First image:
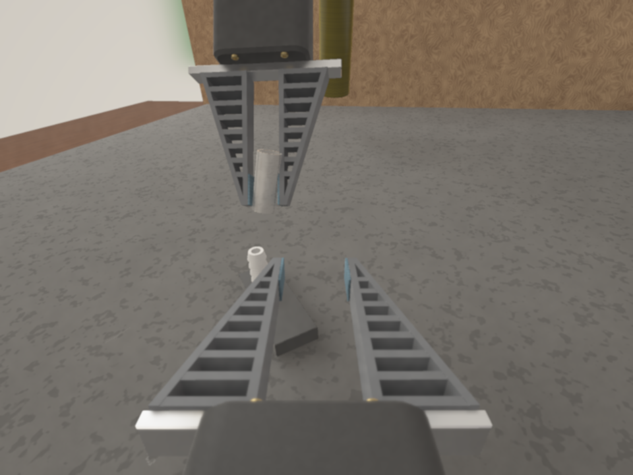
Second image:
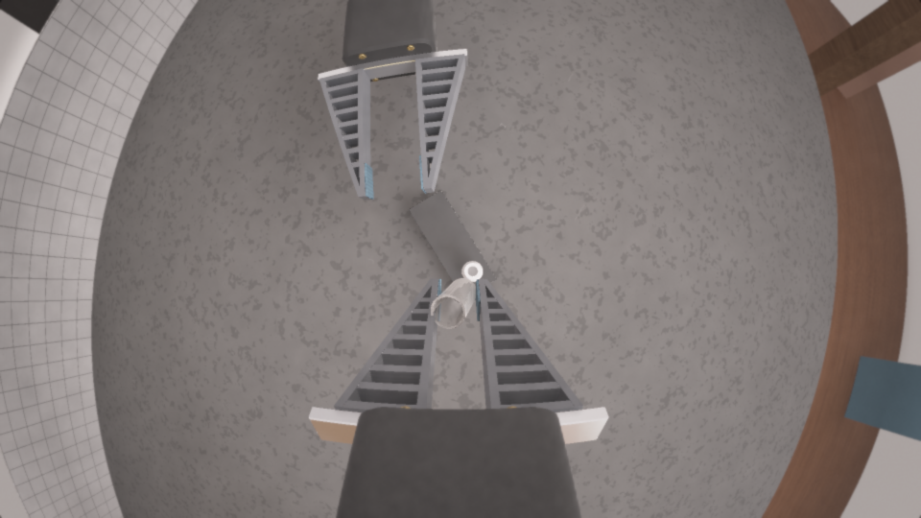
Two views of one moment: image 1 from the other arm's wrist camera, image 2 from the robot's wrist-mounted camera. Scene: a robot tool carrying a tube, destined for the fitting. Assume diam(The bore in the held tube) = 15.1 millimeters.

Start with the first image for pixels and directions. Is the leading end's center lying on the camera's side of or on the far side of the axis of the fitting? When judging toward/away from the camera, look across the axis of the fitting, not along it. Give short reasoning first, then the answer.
Leading end at (263, 210), fitting at (255, 250)
Gap along the axis ≈ 27.7 mm
Pushed straight on, it lands at (268, 241)
Its miss has a component of 7.2 px away from the camera
Scale that way ≈ 0.69 px/mm
Offset = 7.2 / 0.69 = 10.4 mm
=> far side

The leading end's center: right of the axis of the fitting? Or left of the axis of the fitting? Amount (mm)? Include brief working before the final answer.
Leading end at (263, 210), fitting at (255, 250)
Gap along the axis ≈ 27.7 mm
Pushed straight on, it lands at (268, 241)
Its miss has a component of 13.9 px right
Scale that way ≈ 1.31 px/mm
Offset = 13.9 / 1.31 = 10.6 mm
=> 10.6 mm right

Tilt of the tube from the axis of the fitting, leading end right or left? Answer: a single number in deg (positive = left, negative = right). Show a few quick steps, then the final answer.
Leading end at (263, 210)
30 mm back along its center line: (267, 170)
If it were straight, that would be at (258, 171)
The difference has a component of 10.0 px right
At about 1.43 px/mm, that's 10.0 / 1.43 = 7.0 mm
Its back end leans asin(7.0 / 30) = 13° that way, so its leading end points left
=> 13

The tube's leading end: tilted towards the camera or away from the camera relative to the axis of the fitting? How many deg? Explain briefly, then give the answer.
If it were straight, the tube would be seen about 64° from end-on
It's seen about 71° from end-on
Its back end leans 71 - 64 = 7° away from the camera, so its leading end points towards the camera
=> 7° towards
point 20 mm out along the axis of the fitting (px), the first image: (251, 228)
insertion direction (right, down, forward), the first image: [0.05, 0.85, 0.53]
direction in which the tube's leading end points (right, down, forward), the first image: [-0.15, 0.91, 0.37]
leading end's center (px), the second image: (463, 292)
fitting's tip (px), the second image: (472, 271)
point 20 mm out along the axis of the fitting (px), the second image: (474, 270)
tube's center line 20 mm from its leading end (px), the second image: (456, 300)
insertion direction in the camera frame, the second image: [-0.01, 0.05, 1.00]
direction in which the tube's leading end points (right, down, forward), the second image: [0.18, -0.13, 0.98]
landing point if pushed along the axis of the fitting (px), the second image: (462, 290)

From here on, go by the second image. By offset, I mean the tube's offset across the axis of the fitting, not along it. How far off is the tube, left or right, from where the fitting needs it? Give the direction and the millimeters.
7.0 mm left
